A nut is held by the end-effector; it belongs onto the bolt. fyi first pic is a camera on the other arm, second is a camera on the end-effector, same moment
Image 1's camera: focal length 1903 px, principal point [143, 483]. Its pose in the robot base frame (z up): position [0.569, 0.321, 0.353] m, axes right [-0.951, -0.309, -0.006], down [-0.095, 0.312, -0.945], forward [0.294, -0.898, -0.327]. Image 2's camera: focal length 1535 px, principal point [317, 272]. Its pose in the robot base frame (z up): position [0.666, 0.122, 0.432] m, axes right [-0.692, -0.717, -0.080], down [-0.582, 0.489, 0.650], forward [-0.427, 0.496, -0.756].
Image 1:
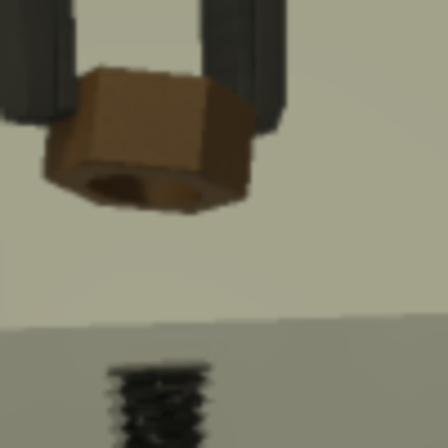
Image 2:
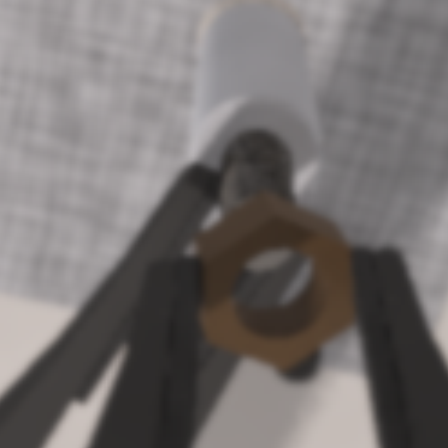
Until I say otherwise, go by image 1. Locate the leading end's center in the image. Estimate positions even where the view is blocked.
[144, 190]
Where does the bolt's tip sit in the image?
[158, 364]
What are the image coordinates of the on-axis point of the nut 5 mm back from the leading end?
[151, 122]
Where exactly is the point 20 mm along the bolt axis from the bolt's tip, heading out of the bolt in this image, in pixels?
[148, 79]
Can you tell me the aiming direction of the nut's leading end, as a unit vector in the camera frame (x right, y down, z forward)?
[-0.10, 0.99, -0.08]
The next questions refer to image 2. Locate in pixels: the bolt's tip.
[259, 235]
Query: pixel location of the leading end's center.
[265, 265]
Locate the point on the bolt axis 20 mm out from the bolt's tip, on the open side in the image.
[262, 321]
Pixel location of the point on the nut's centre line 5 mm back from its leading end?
[276, 287]
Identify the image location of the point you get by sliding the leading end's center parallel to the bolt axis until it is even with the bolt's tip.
[263, 215]
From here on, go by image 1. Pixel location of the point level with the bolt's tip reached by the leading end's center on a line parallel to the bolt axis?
[151, 366]
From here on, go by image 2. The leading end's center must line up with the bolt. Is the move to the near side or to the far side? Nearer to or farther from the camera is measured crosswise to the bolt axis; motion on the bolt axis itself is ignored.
far side
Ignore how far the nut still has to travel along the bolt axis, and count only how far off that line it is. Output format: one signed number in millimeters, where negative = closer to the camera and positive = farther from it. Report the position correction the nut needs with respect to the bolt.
2
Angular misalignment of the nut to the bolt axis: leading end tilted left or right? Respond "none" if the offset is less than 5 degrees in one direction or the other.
left
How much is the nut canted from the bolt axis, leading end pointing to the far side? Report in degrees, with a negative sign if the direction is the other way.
0.3
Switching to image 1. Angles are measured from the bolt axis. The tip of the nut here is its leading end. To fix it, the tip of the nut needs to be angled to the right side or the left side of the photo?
It needs to be angled to the right side.
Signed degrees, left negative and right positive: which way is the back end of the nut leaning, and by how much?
+8.1°
